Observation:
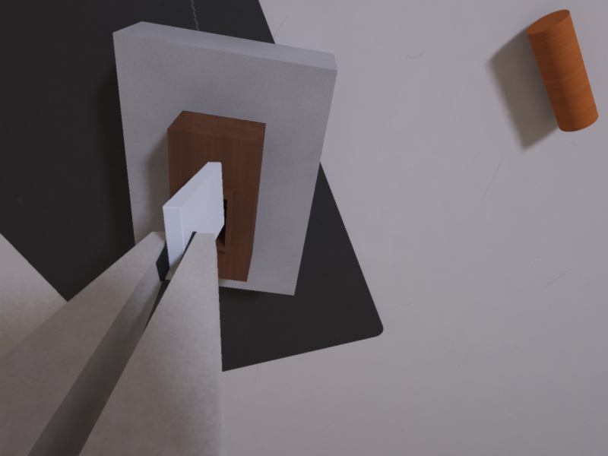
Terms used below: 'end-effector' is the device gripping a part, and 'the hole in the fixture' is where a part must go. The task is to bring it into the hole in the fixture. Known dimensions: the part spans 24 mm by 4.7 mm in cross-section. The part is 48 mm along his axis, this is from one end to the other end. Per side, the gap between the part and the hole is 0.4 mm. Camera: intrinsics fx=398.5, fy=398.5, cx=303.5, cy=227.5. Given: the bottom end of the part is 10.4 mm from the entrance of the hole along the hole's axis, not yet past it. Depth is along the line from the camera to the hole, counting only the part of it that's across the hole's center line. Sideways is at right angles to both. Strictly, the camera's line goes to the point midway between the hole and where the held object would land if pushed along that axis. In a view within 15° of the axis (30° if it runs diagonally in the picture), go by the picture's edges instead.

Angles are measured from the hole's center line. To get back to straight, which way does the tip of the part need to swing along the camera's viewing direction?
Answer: Toward the camera
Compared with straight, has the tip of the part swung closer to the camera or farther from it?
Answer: farther
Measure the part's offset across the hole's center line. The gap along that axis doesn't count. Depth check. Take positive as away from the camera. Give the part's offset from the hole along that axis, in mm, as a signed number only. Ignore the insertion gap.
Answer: -20.1
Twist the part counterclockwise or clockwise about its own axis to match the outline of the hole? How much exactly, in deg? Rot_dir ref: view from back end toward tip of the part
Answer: 7 degrees clockwise
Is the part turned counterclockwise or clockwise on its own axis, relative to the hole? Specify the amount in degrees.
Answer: 7 degrees counterclockwise
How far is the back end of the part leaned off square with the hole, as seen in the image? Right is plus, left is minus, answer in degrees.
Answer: -5°
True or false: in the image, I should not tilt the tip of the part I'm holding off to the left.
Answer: False
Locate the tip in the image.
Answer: [216, 193]
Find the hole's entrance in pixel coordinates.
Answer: [219, 223]
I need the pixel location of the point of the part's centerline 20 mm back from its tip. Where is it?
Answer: [203, 212]
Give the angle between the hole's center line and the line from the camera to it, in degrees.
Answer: 36
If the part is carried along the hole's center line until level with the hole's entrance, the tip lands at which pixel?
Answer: [221, 180]
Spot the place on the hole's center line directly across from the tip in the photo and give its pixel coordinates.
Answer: [214, 237]
